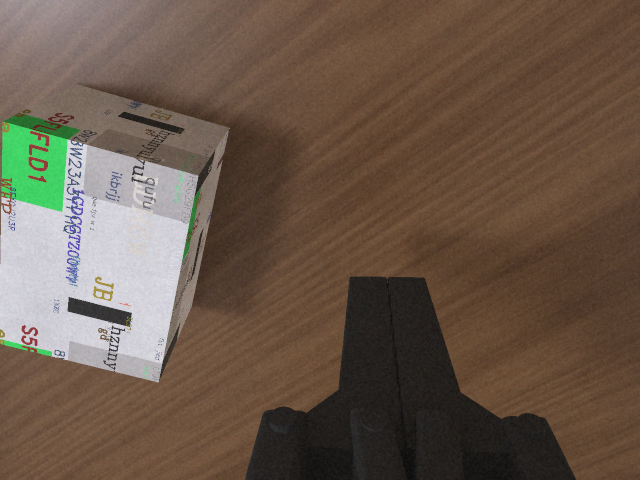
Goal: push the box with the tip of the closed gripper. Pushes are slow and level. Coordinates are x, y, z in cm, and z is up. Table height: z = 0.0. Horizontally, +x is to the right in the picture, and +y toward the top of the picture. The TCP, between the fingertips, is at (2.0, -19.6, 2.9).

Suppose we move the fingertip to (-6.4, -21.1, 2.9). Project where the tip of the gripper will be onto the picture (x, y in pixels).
(64, 335)

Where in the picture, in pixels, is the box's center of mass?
(116, 233)

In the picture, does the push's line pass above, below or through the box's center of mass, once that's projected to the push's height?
Below it

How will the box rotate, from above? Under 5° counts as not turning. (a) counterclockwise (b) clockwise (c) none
b
